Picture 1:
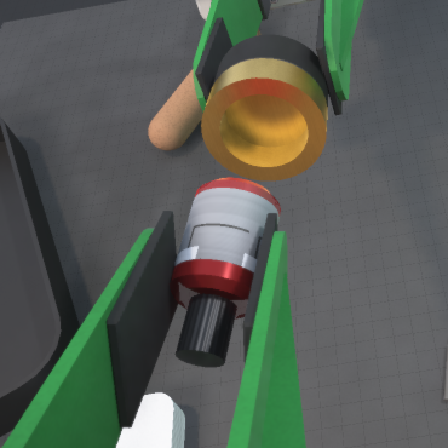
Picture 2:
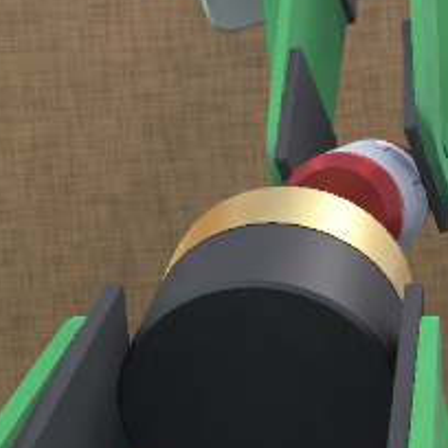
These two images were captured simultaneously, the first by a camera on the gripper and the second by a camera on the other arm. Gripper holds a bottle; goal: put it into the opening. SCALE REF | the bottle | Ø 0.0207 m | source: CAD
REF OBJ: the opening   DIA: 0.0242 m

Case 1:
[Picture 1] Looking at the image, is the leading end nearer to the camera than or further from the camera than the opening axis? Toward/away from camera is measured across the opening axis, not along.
further
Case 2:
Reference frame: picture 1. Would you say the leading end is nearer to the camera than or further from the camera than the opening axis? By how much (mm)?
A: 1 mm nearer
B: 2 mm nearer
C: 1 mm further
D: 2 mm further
D
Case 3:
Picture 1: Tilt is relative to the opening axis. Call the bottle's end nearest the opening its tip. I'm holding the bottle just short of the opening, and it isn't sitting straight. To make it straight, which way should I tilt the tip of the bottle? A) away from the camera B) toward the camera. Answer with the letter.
A
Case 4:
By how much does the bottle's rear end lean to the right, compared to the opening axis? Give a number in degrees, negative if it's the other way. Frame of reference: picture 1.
-2
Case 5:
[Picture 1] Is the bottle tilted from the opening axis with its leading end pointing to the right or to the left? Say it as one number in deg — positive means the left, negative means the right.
-2
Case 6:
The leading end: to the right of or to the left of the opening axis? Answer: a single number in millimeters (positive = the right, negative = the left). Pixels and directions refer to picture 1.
-3
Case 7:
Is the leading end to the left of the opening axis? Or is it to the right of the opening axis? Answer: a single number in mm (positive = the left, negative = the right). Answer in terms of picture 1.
3
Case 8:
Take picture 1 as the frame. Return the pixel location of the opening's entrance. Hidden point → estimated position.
[264, 132]
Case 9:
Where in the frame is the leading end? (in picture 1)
[240, 196]
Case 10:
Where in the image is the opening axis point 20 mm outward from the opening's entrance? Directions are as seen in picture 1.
[255, 177]
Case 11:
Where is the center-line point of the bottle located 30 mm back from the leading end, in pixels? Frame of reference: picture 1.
[211, 314]
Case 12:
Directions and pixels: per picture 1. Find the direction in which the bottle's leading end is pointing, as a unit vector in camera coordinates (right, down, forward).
[0.10, -0.78, 0.61]
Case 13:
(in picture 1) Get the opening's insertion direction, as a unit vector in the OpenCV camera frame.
[-0.01, -0.56, 0.83]
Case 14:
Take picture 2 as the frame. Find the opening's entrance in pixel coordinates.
[291, 298]
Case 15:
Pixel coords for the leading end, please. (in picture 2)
[335, 218]
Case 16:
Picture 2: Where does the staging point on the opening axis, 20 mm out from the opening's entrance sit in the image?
[309, 233]
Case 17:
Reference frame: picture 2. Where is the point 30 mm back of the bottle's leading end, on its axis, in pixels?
[382, 191]
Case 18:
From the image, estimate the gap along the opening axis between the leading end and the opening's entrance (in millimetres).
26 mm
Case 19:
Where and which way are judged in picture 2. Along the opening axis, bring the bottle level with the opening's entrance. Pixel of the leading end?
[315, 301]
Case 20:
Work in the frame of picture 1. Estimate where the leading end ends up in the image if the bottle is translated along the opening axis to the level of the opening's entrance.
[253, 135]
